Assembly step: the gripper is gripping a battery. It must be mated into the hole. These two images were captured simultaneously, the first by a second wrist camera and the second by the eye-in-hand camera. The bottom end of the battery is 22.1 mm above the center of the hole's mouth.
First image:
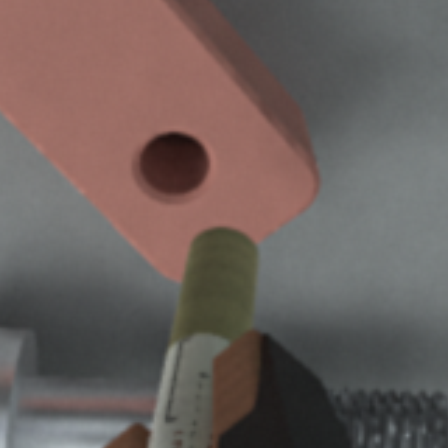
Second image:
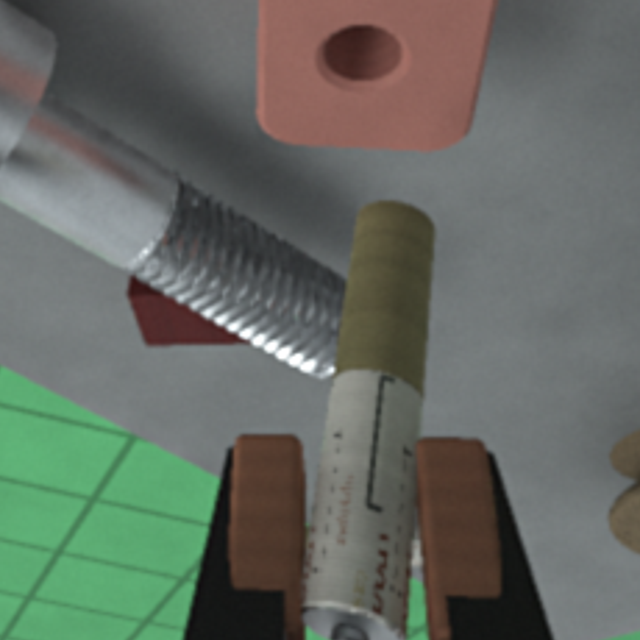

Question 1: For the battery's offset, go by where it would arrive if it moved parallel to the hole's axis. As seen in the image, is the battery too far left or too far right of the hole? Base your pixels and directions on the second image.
Too far right

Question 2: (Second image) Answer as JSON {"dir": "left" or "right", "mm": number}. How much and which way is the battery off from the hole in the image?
{"dir": "right", "mm": 3}
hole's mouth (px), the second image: [362, 59]

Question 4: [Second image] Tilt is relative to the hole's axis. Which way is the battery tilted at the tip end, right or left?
Right

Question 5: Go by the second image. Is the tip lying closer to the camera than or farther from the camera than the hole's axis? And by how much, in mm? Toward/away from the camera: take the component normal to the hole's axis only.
farther, 8 mm

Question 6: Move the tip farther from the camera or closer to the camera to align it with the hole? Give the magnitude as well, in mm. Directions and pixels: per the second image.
closer, 8 mm
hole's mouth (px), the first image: [174, 167]
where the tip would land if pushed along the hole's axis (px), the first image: [221, 185]
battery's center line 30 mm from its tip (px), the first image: [200, 412]
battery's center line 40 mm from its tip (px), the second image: [356, 580]
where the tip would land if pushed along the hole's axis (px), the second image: [384, 95]
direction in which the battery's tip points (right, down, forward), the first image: [0.11, -0.50, 0.86]
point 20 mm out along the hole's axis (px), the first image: [170, 226]
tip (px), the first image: [224, 253]
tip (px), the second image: [396, 222]
